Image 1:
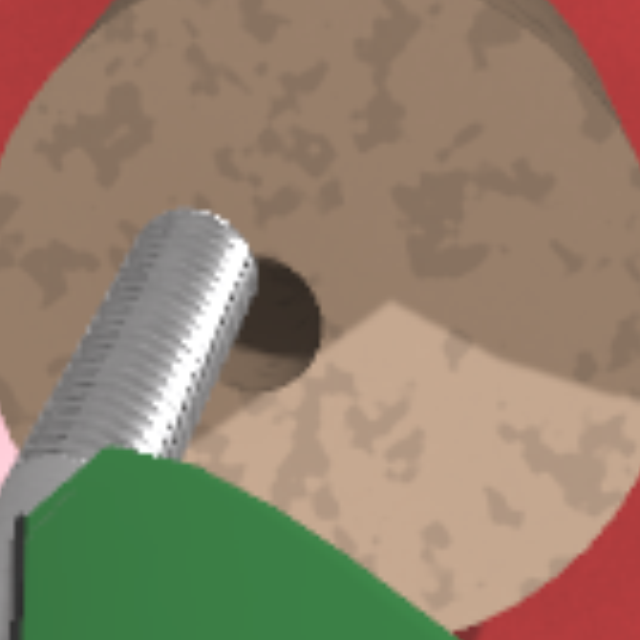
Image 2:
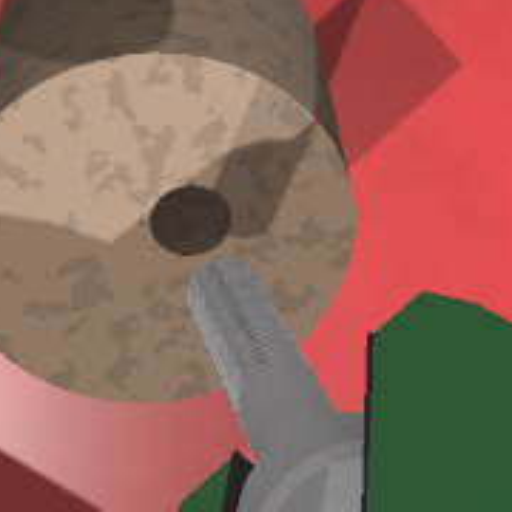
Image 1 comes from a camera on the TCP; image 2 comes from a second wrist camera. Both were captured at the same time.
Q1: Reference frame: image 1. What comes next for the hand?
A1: Tilt the held bolt's back end 5 deg right and 17 deg towards the camera, pivoting on its tip. Move the held bolt 4.4 mm right and 4.3 mm away from the camera. Then push it straight in.
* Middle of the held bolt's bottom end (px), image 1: [196, 262]
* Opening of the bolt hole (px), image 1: [252, 323]
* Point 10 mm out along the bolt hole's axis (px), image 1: [241, 371]
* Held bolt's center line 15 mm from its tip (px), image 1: [131, 395]
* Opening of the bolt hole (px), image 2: [190, 220]
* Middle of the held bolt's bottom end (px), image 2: [222, 291]
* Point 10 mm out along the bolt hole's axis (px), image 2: [192, 277]
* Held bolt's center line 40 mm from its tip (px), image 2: [317, 477]
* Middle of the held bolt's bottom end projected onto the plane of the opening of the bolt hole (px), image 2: [221, 259]
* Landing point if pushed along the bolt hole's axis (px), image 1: [204, 240]

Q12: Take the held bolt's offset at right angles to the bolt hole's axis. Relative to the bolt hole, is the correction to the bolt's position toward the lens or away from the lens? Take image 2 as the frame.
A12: Toward the lens

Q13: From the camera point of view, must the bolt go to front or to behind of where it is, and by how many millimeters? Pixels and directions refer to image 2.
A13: To front, 5.3 mm
